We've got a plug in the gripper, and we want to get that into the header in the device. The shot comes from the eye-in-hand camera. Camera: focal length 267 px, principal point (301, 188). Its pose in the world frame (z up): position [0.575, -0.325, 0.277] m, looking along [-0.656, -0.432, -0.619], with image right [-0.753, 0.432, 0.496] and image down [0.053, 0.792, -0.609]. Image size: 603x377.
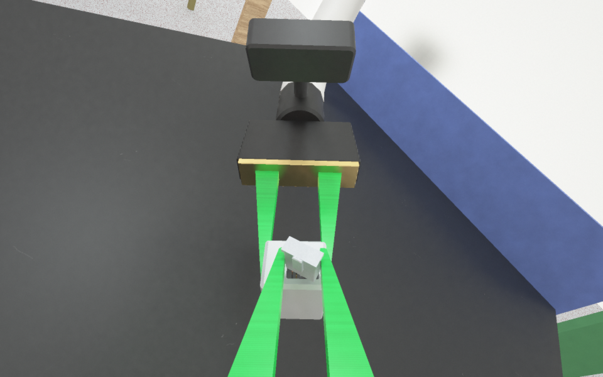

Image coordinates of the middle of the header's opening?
(302, 271)
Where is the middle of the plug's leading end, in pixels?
(302, 268)
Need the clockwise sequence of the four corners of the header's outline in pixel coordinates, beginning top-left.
(286, 264), (318, 265), (319, 279), (286, 278)
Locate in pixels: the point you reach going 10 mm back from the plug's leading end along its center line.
(302, 259)
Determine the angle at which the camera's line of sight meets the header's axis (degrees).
28
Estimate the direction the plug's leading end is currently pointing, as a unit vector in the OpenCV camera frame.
[0.02, 0.64, 0.77]
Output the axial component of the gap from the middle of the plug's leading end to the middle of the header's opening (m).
0.0028
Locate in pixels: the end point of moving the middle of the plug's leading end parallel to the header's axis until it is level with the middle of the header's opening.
(302, 271)
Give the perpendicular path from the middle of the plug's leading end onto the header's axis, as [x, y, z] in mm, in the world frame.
[0.0, 0.1, 0.0]
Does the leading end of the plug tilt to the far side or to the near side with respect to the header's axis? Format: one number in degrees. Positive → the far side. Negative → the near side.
6
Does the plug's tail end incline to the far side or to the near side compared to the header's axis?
Near side
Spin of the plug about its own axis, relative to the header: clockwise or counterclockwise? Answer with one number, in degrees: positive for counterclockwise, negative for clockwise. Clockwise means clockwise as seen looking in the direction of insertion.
-28
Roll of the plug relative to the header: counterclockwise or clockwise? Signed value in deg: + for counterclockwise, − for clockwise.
-28
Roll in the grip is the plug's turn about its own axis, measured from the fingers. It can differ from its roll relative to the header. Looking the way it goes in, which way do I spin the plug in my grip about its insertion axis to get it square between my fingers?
Counterclockwise
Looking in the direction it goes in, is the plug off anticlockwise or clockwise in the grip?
clockwise
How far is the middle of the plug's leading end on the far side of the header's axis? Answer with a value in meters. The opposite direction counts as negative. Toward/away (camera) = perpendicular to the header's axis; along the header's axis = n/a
0.0000
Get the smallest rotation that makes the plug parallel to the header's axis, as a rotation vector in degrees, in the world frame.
[3, -4, -3]
